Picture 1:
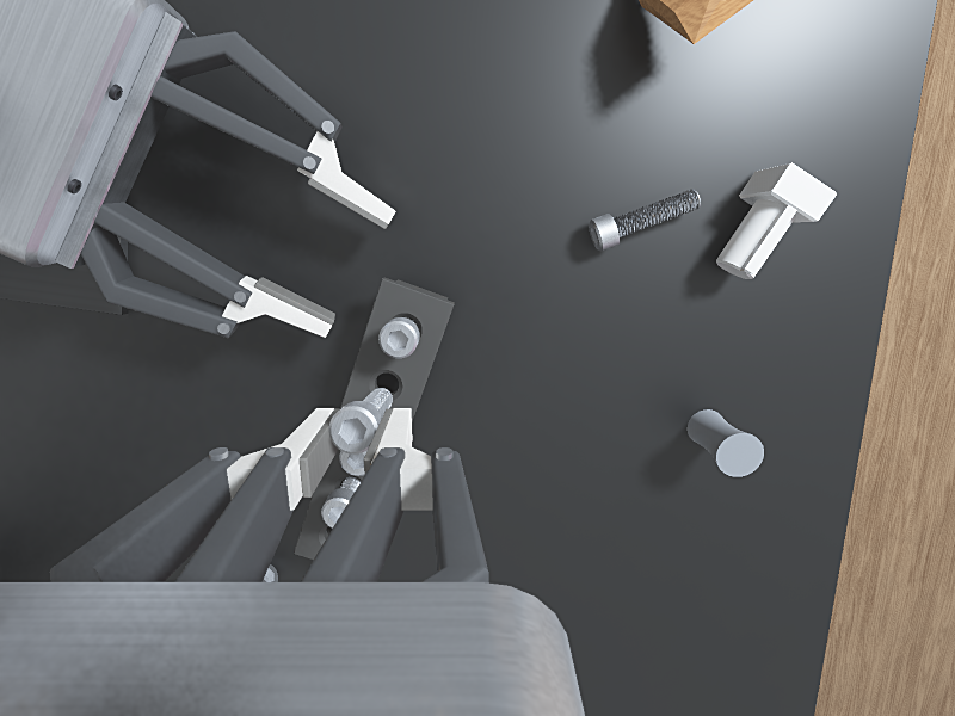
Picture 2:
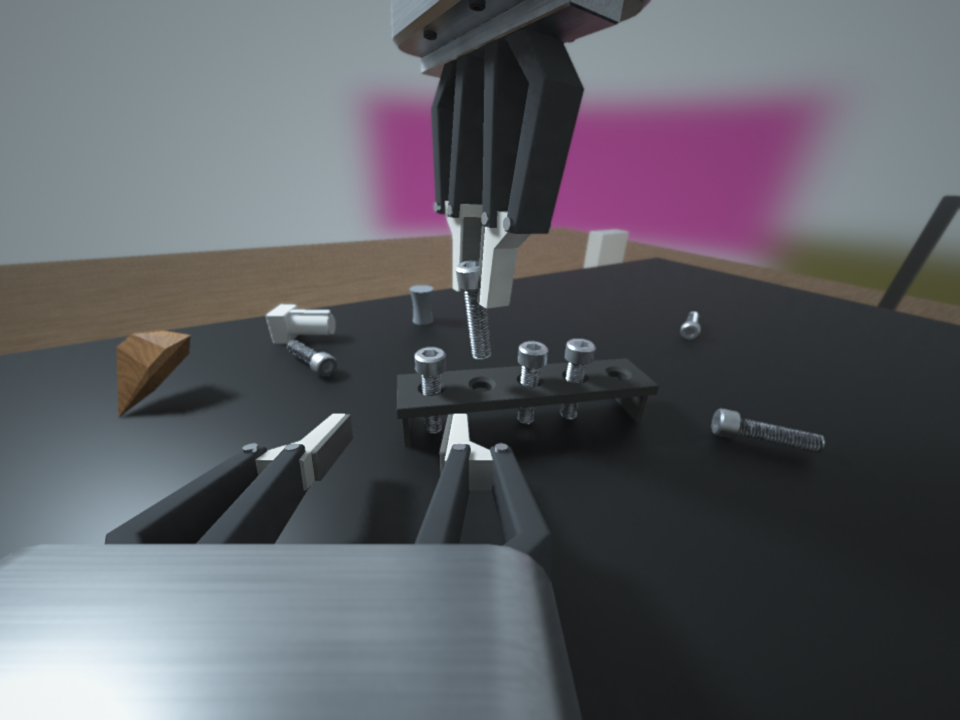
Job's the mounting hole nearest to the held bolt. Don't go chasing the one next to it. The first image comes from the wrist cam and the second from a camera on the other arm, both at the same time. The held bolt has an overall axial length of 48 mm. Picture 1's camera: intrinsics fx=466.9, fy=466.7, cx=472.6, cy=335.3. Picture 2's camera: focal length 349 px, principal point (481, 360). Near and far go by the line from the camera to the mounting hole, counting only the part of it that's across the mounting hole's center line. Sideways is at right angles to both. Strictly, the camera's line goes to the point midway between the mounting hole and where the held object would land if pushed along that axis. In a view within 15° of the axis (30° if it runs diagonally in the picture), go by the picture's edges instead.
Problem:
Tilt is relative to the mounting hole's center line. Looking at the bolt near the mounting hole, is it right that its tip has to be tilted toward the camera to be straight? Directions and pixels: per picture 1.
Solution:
Yes
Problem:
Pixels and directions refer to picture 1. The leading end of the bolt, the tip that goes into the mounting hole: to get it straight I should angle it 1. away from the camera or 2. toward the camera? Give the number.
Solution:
2
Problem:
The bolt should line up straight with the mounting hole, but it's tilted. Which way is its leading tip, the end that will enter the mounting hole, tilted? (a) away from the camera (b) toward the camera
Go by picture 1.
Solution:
a
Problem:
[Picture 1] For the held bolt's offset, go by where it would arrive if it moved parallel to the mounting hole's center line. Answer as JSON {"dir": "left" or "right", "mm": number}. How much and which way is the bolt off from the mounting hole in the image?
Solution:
{"dir": "right", "mm": 1.0}
